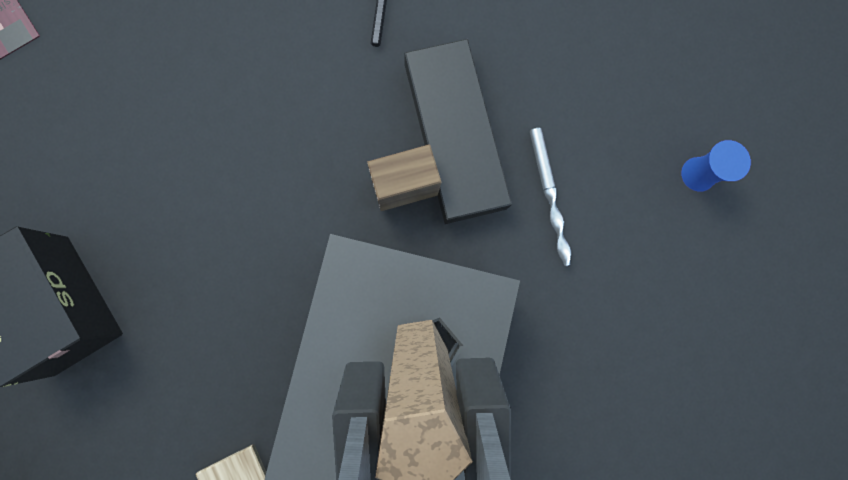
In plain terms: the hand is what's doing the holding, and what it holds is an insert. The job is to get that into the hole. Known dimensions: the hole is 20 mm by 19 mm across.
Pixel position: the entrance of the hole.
(432, 348)

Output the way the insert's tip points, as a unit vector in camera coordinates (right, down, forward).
[-0.01, -0.05, 1.00]

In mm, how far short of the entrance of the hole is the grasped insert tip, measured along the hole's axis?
Unclear when looking along the axis: roughly 0 to 16 mm. A side view would settle it.

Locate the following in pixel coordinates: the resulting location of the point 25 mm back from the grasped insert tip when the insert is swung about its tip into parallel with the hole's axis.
(421, 351)

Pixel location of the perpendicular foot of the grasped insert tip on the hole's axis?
(434, 351)

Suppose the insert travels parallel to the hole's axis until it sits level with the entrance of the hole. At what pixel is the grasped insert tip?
(417, 342)

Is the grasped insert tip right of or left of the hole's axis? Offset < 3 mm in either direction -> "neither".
left

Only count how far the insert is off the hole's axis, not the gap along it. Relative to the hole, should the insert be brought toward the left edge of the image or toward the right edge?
It should be brought toward the right edge.

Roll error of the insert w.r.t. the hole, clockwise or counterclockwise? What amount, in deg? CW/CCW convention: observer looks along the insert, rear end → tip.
13 deg clockwise

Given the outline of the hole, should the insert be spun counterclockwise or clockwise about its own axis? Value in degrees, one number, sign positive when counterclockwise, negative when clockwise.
13

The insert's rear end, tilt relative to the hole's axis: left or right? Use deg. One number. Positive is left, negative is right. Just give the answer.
1

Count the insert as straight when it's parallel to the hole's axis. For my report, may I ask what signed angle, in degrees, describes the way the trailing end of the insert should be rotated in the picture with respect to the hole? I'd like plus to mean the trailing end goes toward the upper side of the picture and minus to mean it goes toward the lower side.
+10°

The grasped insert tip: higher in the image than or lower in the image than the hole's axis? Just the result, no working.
higher

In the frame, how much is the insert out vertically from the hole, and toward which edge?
2.1 mm, toward the top edge
